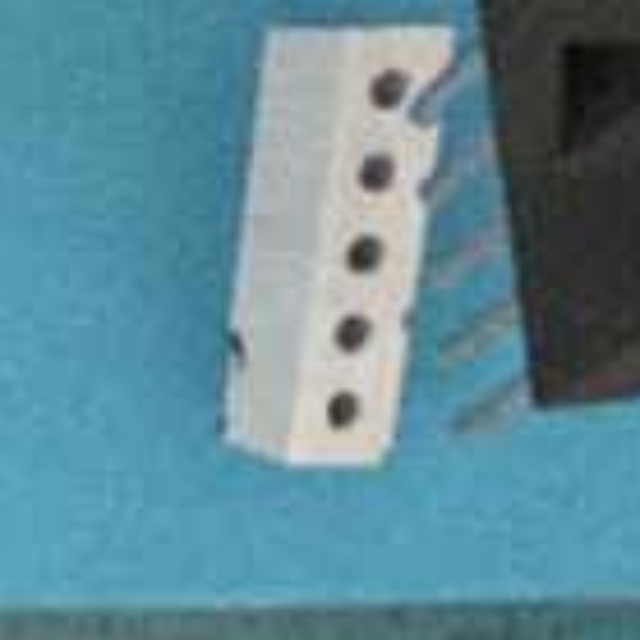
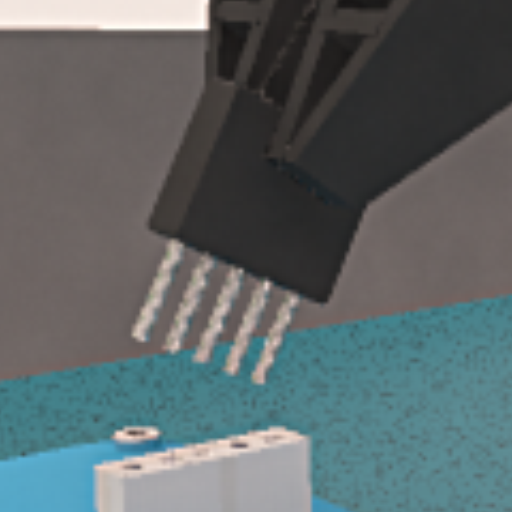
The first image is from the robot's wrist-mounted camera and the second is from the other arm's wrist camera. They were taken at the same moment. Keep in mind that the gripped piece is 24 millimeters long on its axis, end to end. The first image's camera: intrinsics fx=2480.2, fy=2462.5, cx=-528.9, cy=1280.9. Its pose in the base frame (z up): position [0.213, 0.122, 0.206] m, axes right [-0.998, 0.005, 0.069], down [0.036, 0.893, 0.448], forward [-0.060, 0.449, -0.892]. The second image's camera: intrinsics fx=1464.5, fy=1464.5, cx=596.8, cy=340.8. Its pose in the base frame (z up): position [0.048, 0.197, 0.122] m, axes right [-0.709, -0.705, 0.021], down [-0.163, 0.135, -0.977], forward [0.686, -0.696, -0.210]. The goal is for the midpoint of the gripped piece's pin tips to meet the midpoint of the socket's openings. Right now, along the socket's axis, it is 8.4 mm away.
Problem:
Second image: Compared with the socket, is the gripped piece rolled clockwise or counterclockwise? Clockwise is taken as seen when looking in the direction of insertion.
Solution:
Counterclockwise

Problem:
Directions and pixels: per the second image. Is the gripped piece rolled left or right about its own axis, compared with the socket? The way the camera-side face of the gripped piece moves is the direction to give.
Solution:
Right

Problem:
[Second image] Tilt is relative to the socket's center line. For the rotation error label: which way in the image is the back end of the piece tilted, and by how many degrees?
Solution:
Right, 24°

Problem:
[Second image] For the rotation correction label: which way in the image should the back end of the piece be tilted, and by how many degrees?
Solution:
Left, 24°

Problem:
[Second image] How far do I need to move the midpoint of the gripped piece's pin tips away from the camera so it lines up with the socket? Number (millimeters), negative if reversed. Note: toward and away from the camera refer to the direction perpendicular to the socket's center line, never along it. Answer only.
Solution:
+0.1

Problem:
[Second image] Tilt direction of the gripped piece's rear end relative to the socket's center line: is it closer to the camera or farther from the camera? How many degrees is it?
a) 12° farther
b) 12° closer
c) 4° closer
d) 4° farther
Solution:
a

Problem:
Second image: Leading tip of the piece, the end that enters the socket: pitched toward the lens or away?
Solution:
Toward the lens

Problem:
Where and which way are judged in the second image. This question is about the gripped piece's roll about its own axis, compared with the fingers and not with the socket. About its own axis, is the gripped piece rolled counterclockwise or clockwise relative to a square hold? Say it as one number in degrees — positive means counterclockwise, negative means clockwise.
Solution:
+5
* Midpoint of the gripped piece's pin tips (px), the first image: [441, 271]
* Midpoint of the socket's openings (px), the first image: [367, 254]
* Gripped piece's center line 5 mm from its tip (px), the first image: [500, 223]
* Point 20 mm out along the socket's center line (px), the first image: [564, 292]
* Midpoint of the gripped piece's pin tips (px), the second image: [201, 362]
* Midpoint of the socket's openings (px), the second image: [206, 451]
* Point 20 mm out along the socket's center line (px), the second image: [197, 233]
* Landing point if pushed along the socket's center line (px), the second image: [204, 451]
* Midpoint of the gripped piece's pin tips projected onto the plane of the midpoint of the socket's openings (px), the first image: [367, 257]
